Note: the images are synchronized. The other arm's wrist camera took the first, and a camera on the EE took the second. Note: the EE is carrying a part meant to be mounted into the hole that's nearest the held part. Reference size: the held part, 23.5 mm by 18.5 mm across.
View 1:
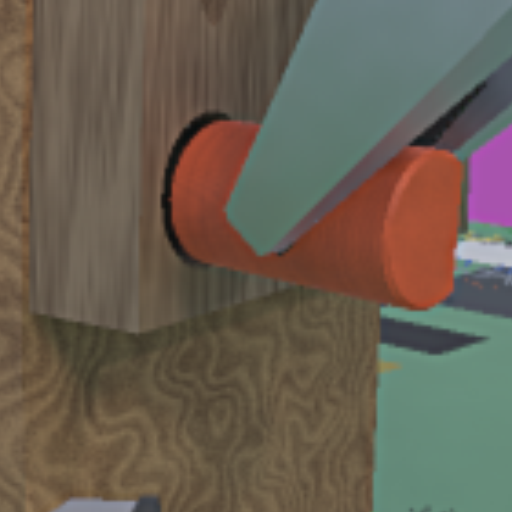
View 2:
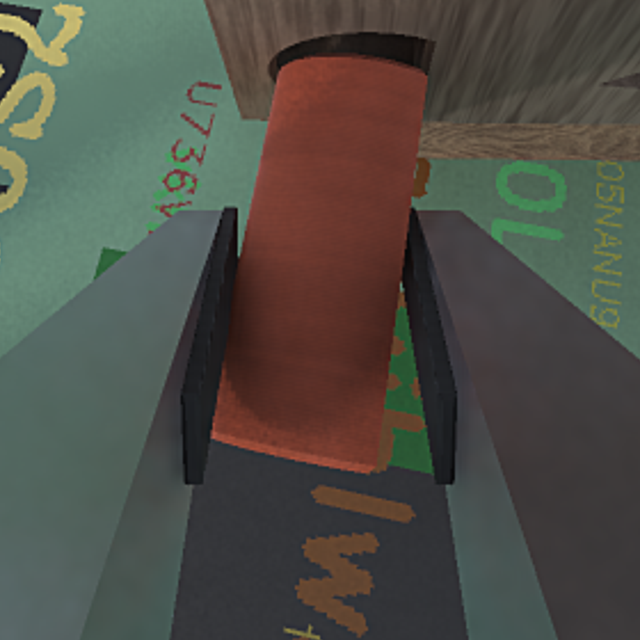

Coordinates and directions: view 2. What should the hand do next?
Tilt the part's rear end 9.2 deg to the right, pivoting on its tip. Then push it straight in.
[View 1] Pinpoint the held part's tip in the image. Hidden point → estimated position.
[218, 191]
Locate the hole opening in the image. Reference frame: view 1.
[208, 190]
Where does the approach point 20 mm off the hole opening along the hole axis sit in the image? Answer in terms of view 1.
[315, 203]
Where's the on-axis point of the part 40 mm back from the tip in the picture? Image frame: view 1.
[421, 229]
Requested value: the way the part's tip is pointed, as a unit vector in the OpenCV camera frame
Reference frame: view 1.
[-0.80, -0.12, 0.59]
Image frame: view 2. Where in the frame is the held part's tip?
[368, 86]
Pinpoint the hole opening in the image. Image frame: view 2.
[367, 72]
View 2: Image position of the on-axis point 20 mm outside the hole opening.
[368, 230]
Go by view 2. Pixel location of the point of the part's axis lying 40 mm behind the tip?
[312, 431]
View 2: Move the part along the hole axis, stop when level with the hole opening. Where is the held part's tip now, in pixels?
[368, 72]
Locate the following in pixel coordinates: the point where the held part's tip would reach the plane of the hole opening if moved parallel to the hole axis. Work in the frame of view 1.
[209, 190]
